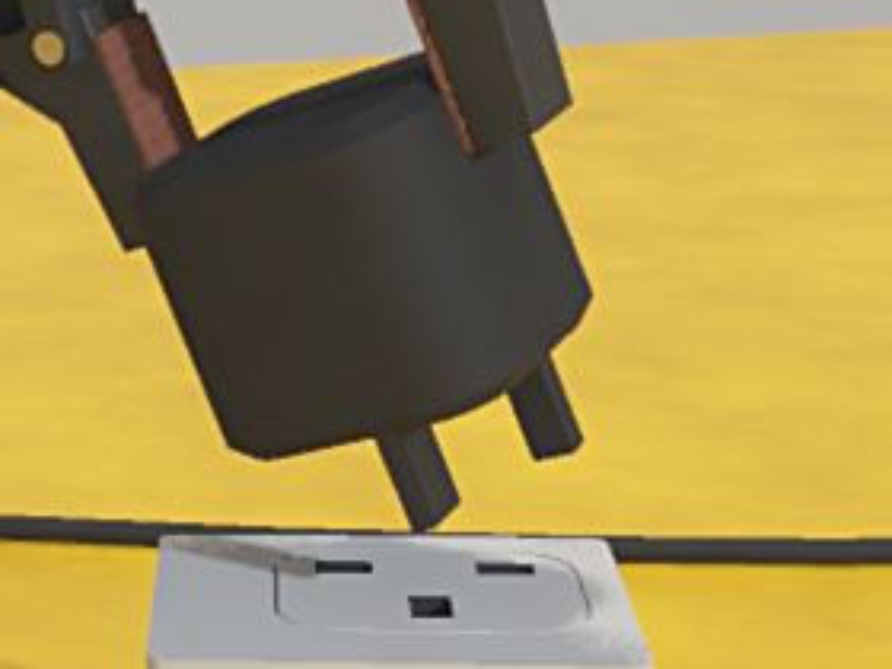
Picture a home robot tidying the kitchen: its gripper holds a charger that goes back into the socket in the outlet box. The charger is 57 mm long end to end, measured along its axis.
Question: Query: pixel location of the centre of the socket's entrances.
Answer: (427, 589)
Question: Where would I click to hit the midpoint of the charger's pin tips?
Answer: (460, 496)
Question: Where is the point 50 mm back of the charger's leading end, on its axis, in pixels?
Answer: (324, 154)
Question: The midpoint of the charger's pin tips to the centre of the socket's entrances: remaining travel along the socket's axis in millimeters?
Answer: 13 mm
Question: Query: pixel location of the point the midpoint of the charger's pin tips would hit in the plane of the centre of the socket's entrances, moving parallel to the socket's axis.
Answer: (459, 589)
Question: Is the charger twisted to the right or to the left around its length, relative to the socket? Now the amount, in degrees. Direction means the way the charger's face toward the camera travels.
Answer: left, 29°
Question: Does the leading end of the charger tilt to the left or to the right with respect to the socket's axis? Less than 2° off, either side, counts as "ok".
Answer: right
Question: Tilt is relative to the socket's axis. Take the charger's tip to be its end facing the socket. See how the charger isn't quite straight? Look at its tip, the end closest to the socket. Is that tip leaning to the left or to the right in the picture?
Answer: Right
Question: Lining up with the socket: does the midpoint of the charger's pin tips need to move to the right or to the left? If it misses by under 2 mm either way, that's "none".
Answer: left
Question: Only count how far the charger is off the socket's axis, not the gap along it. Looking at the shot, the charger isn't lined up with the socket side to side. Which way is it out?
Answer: Right
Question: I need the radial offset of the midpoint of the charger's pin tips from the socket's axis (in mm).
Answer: 4 mm
